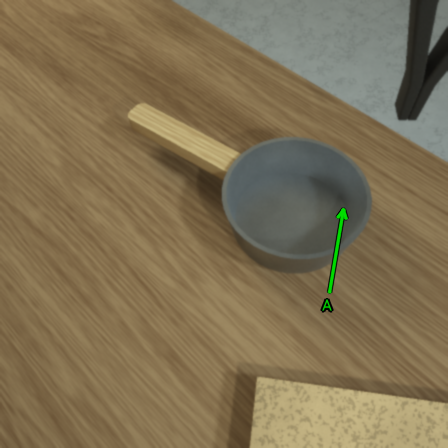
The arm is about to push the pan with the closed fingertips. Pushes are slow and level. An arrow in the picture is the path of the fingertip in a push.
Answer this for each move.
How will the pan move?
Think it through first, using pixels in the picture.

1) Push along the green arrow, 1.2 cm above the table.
Center of mass: (281, 203)
Path: (329, 292) to (343, 209)
Looking along the push, its line passes 5.0 cm right of the center of mass.
Pushing on the right turns it counterclockwise.
Answer: It slides, and turns counterclockwise by about 40° (seen from above).
